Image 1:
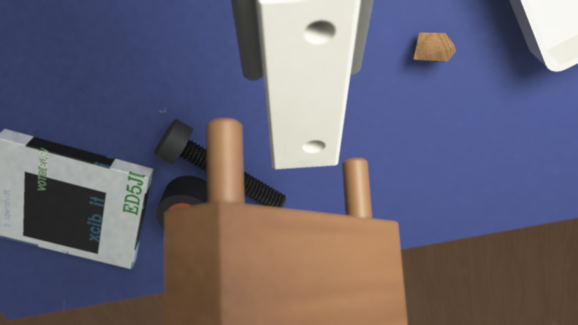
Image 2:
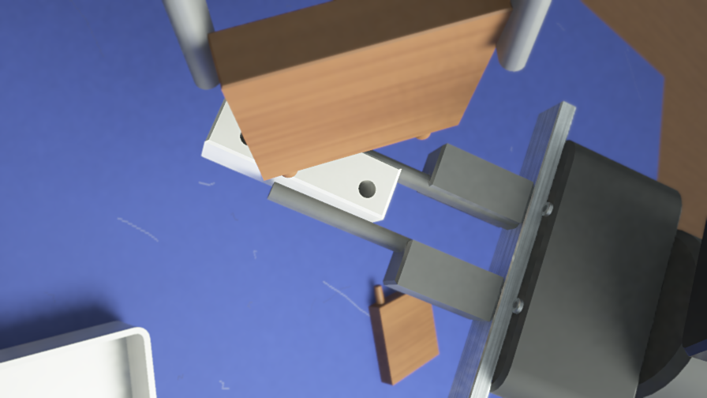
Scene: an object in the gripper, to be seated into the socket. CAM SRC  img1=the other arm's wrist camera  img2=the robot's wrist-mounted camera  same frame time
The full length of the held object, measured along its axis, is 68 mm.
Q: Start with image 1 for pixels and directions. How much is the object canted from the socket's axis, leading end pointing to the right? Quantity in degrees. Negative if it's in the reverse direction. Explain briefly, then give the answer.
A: Leading end at (300, 144)
20 mm back along its center line: (306, 258)
If it were straight, that would be at (309, 251)
The difference has a component of 4.9 px to the left
At about 6.08 px/mm, that's 4.9 / 6.08 = 0.8 mm
Its tail end leans asin(0.8 / 20) = 2° that way, so its leading end points to the right
So: 2
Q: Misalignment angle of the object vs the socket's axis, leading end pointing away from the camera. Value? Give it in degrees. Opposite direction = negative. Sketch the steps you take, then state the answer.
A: If it were straight, the object would be seen about 59° from end-on
It's seen about 76° from end-on
Its tail end leans 76 - 59 = 17° further from the camera, so its leading end points nearer to the camera
So: -17
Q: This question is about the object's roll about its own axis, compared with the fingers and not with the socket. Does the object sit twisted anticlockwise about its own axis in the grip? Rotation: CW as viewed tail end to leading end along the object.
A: yes
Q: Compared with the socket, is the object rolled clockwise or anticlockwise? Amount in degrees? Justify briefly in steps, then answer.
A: Across its leading end, its midline runs from (288, 147) to (312, 141)
Matched to the socket, that would run from (285, 145) to (314, 143)
So it's rolled about 37° anticlockwise
So: anticlockwise, 37°
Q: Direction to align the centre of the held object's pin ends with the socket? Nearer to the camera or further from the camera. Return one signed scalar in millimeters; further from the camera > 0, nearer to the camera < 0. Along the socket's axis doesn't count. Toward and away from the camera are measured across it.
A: 8.7
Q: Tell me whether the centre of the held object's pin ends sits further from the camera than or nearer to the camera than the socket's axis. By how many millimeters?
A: nearer, 8.7 mm
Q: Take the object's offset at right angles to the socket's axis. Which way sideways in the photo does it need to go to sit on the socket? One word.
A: right
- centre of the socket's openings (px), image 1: (316, 98)
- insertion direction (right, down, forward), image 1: [-0.07, -0.87, 0.49]
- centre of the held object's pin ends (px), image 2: (355, 150)
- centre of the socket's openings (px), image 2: (309, 163)
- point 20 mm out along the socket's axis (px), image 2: (325, 150)
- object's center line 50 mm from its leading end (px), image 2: (359, 68)
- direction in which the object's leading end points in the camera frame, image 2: [-0.01, 0.25, 0.97]
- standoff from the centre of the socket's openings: 16.1 mm
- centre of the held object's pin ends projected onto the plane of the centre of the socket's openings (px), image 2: (340, 160)
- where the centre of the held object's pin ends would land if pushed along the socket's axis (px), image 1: (293, 73)
